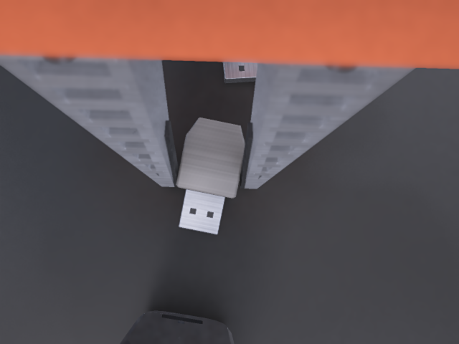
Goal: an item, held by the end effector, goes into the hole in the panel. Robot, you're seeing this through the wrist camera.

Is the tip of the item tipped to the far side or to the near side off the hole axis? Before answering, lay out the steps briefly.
If it were straight, the item would be seen about 89° from end-on
It's seen about 79° from end-on
Its rear end leans 89 - 79 = 10° to the near side, so its tip points to the far side
=> far side

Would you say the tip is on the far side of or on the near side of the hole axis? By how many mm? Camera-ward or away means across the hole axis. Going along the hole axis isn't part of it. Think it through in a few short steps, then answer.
Tip at (198, 230), hole at (182, 319)
Gap along the axis ≈ 26.8 mm
Pushed straight in, it lands at (182, 319)
Its miss has a component of 0.0 px to the far side
Scale that way ≈ 0.73 px/mm
Offset = 0.0 / 0.73 = 0.0 mm
=> 0.0 mm

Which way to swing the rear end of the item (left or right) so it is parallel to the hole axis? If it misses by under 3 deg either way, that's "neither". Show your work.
Tip at (198, 230)
30 mm back along its center line: (217, 133)
If it were straight, that would be at (215, 135)
The difference has a component of 1.7 px right
At about 3.23 px/mm, that's 1.7 / 3.23 = 0.5 mm
Its rear end leans asin(0.5 / 30) = 1° that way, so its tip points left
=> neither
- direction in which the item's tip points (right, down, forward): [-0.20, 0.98, 0.04]
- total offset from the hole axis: 0.0 mm
